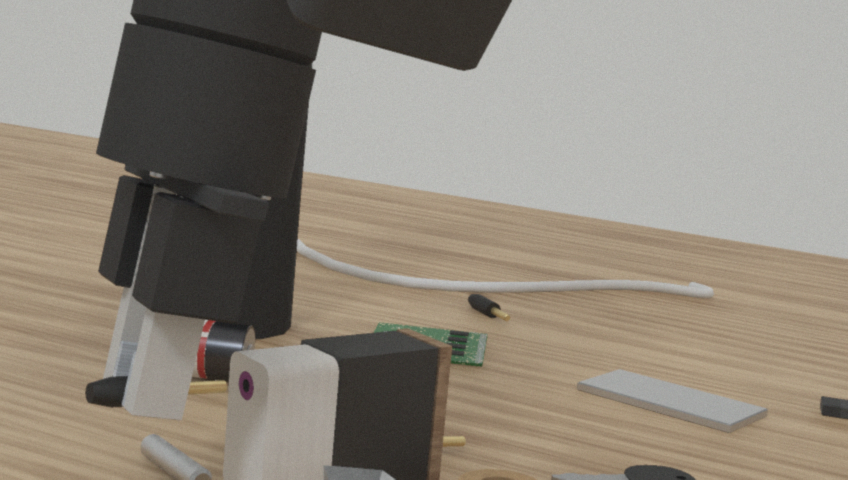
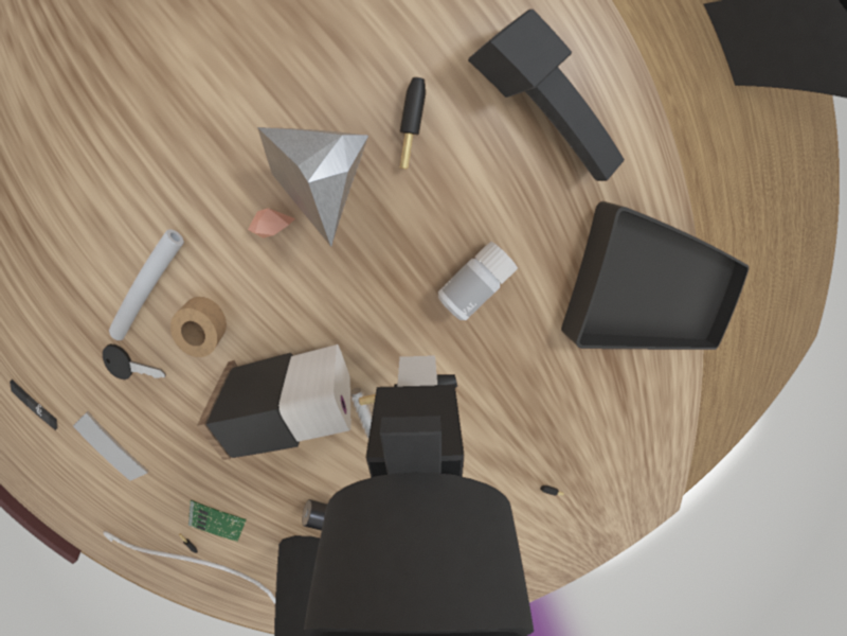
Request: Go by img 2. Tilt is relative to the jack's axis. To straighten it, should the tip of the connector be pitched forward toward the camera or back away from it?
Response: The tip should be pitched forward toward the camera.
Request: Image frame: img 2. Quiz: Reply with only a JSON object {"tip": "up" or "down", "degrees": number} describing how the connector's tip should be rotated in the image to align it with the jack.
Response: {"tip": "down", "degrees": 2}
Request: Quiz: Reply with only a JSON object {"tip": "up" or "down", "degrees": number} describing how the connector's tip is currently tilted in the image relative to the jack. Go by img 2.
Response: {"tip": "up", "degrees": 2}
